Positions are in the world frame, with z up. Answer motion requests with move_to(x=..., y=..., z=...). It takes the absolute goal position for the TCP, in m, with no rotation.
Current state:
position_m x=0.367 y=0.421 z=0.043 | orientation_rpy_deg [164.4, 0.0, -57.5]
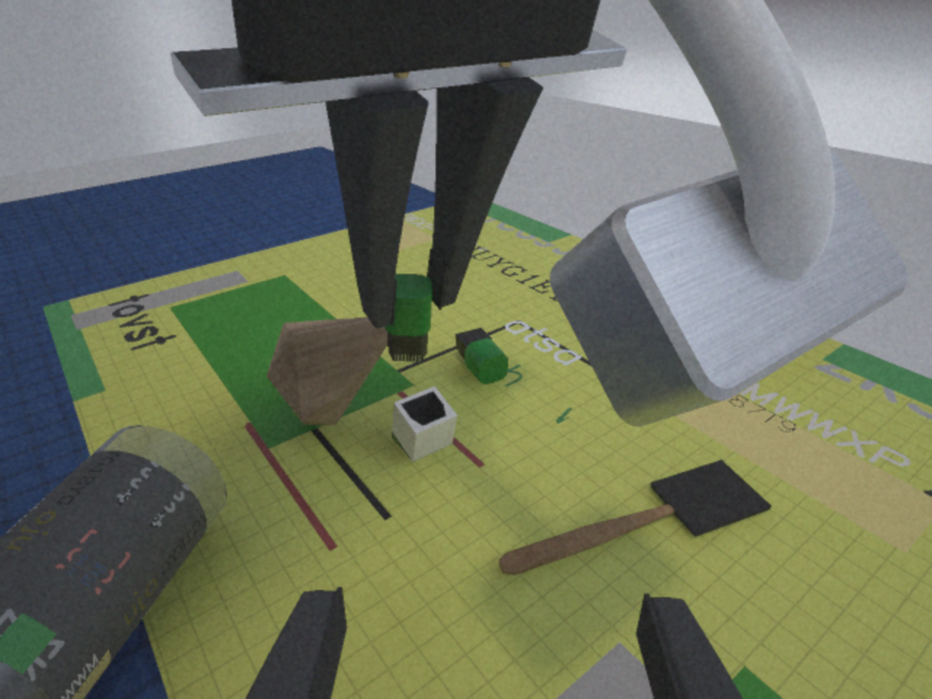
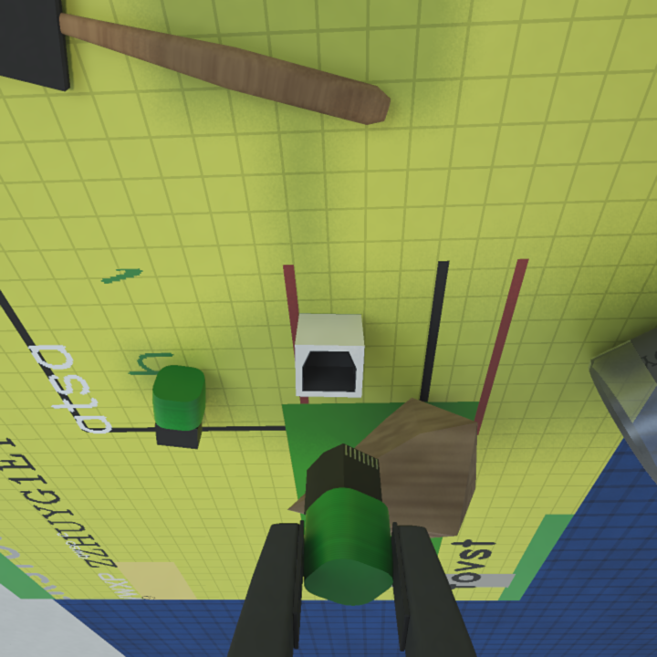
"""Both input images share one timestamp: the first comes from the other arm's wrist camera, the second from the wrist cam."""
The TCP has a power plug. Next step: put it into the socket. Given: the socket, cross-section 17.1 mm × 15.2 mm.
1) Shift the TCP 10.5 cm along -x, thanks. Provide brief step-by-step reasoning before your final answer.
Now at x=0.367 y=0.421 z=0.043
Move by x=-0.105 y=0.000 z=0.000
x: 0.367 - 0.105 = 0.262
y: 0.421 + 0.000 = 0.421
z: 0.043 + 0.000 = 0.043
Answer: move_to(x=0.262, y=0.421, z=0.043)
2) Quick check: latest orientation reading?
[164.4, 0.0, -57.5]
